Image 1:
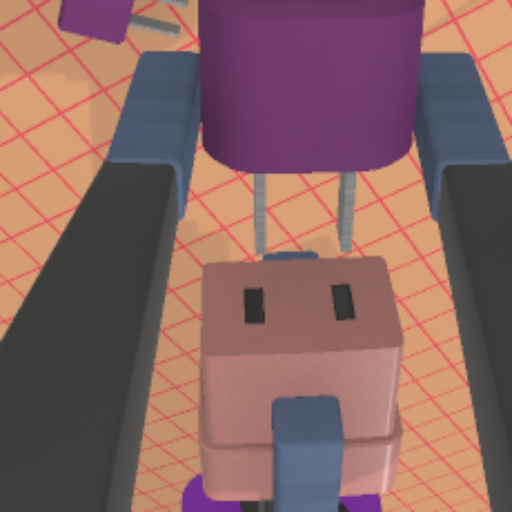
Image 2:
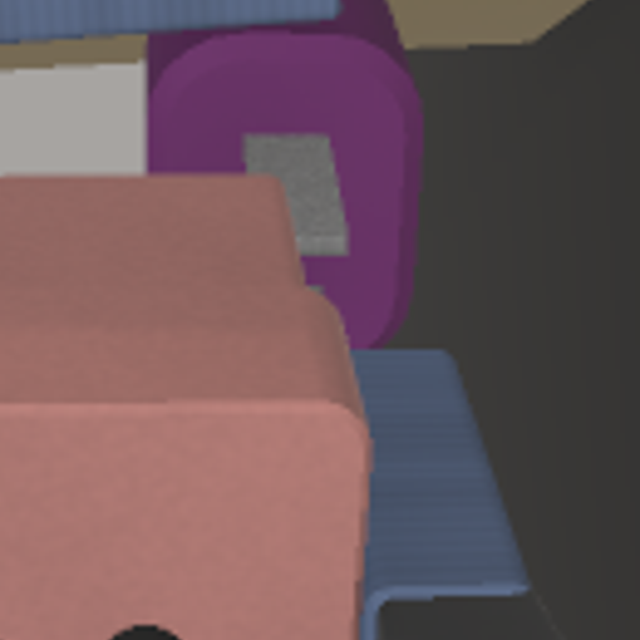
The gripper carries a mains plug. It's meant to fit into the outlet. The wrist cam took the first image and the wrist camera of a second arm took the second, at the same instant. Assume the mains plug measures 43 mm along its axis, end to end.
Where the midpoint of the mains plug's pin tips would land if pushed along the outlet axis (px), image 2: (300, 346)
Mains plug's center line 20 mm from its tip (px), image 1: (305, 129)
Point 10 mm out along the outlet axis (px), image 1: (299, 250)
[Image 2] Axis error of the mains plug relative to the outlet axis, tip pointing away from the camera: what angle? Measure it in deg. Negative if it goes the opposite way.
+0.8
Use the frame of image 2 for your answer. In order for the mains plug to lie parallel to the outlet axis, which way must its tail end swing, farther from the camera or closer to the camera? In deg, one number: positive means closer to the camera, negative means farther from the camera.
-0.8
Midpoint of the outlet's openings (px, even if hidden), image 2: (133, 364)
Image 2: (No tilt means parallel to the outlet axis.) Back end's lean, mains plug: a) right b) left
a
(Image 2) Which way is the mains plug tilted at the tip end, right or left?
Left
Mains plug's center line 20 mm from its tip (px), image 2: (282, 210)
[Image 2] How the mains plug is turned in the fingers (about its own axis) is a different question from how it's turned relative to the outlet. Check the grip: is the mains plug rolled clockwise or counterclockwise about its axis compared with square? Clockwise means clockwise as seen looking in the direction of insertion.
Counterclockwise
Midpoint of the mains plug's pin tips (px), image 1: (301, 242)
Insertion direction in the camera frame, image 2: [0.01, 0.41, -0.91]
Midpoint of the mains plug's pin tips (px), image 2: (297, 331)
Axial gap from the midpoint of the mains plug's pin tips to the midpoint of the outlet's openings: 2 mm
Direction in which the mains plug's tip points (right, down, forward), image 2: [-0.02, 0.43, -0.90]
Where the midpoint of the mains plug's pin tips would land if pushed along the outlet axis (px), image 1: (301, 253)
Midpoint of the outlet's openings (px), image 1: (298, 303)
